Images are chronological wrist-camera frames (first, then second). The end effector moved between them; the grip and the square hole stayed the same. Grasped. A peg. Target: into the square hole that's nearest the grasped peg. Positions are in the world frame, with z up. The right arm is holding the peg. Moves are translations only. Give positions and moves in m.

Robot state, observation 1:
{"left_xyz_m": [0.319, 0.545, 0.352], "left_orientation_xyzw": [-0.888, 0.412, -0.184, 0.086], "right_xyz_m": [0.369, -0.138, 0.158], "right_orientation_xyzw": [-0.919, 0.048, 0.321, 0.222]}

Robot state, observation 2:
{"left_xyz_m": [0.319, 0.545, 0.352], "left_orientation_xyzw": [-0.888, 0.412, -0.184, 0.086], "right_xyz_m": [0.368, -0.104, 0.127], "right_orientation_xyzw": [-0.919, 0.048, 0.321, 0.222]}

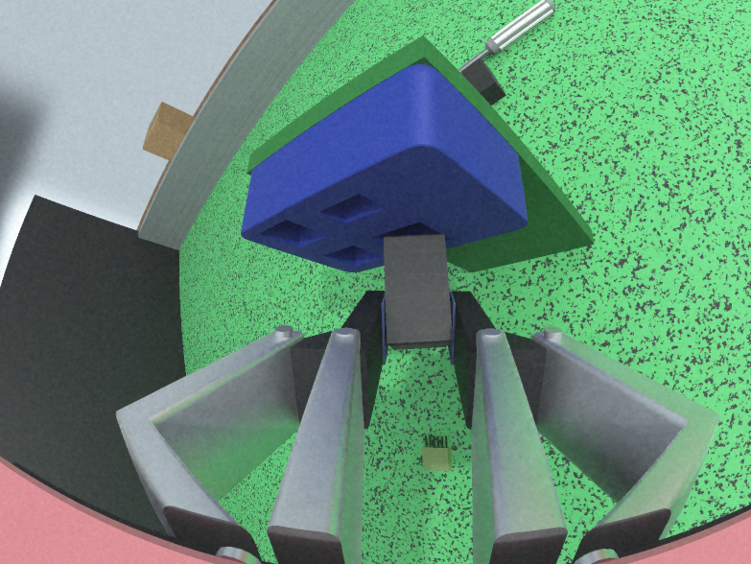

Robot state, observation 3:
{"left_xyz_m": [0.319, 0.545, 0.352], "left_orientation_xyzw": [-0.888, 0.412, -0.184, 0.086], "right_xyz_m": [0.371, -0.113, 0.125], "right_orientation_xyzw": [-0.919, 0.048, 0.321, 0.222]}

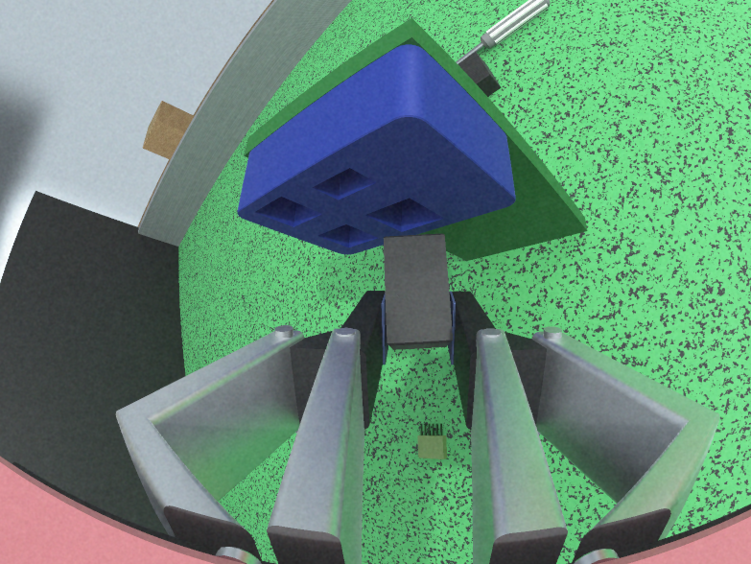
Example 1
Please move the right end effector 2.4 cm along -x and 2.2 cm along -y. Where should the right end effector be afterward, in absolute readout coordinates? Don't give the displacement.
[0.347, -0.135, 0.125]
